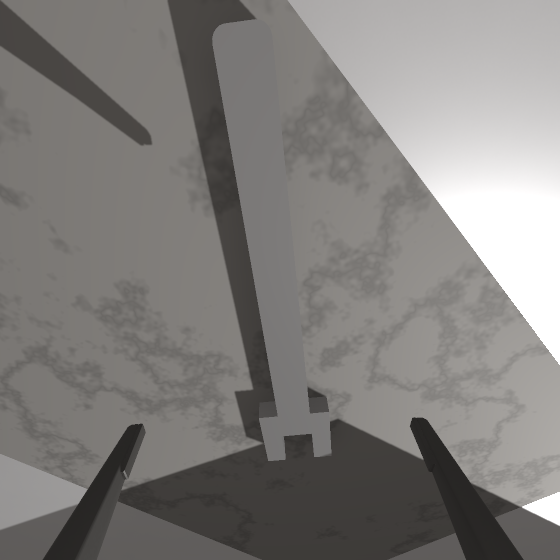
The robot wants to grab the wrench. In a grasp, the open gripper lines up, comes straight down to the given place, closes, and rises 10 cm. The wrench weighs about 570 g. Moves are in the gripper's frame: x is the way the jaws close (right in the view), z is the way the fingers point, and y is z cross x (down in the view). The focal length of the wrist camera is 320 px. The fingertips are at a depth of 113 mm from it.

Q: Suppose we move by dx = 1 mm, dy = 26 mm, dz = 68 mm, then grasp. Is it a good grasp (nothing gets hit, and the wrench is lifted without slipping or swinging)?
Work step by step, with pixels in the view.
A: Open fingertips: (197, 350) and (360, 347)
Their height above the table: 7 mm
Way in: clear.
The fingers overlap it by 5 mm from their tips.
Width at the pads: 20 mm
Once gripped, the pads press on it about 5° from head-on.
Weight: about 570 g
Center of mass: (282, 329), 13 mm horizontally from the middle of where it's gripped
The pads can hold that.
Answer: Yes

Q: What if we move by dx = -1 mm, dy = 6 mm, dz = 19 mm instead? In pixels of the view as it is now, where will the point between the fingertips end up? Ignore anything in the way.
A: (275, 392)

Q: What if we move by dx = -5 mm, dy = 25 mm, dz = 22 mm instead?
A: (267, 417)

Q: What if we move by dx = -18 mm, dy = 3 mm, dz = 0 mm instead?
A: (227, 430)

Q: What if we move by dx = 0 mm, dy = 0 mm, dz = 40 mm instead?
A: (277, 347)

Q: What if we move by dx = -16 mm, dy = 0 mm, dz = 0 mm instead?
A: (234, 425)

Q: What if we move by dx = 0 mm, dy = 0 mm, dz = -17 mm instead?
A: (279, 473)

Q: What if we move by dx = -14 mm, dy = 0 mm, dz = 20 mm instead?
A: (241, 382)
